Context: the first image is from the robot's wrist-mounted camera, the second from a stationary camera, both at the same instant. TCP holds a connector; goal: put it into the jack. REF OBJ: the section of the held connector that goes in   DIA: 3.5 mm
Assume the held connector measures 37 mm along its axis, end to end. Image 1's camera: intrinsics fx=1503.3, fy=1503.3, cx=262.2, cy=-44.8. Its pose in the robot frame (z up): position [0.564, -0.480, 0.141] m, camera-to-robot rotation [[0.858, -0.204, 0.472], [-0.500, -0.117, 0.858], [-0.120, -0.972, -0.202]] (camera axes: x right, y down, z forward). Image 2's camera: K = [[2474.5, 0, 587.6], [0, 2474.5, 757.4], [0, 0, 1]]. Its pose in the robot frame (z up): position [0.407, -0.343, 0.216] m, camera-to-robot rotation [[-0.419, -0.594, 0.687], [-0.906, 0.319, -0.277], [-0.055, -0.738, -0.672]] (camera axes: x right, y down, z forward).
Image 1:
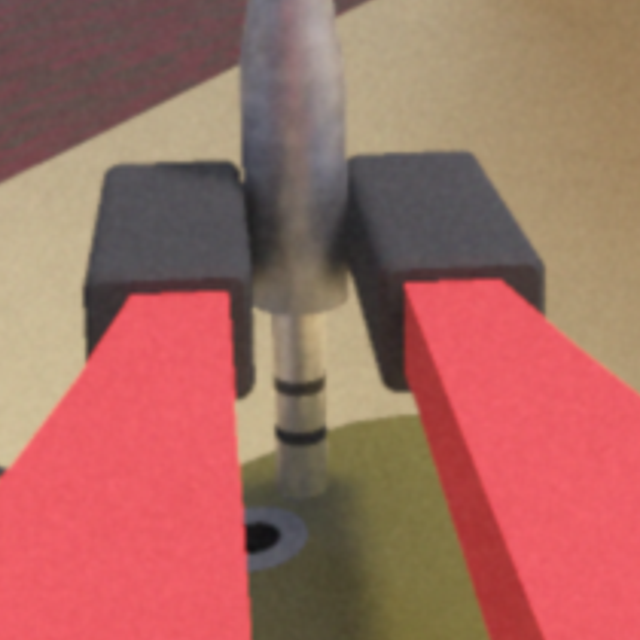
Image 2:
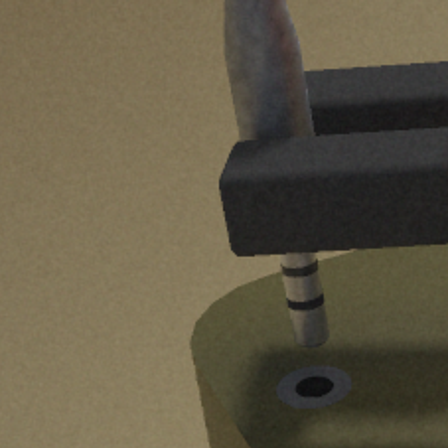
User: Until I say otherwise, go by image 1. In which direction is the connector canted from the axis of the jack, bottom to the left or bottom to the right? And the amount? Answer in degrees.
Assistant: left, 5 deg

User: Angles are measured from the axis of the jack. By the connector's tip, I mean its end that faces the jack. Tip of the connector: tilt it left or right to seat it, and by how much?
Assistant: Right by 5°

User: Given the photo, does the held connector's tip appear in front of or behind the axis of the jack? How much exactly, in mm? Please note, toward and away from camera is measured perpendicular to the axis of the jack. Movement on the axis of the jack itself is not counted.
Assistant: behind, 0.2 mm

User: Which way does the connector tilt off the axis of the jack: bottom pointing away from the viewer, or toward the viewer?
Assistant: toward

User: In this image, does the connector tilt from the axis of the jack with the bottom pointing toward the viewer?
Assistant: yes

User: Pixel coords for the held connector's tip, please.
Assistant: (302, 492)

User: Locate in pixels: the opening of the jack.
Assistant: (253, 538)

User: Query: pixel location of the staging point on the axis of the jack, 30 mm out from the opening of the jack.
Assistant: (196, 118)

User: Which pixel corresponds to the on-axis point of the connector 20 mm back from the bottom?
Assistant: (295, 208)

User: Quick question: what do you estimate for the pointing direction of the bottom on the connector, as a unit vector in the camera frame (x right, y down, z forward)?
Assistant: [0.03, 0.99, 0.16]

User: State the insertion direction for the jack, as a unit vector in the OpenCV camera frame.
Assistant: [0.12, 0.97, 0.20]

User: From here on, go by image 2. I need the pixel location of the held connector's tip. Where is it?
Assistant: (312, 342)

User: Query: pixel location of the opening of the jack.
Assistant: (314, 387)

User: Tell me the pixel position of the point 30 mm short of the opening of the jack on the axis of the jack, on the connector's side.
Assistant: (270, 103)

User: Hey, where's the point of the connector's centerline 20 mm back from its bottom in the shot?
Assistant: (279, 147)

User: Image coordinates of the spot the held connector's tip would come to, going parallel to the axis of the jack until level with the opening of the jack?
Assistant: (316, 366)

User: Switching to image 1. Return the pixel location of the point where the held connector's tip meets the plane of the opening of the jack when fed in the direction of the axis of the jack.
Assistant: (306, 529)
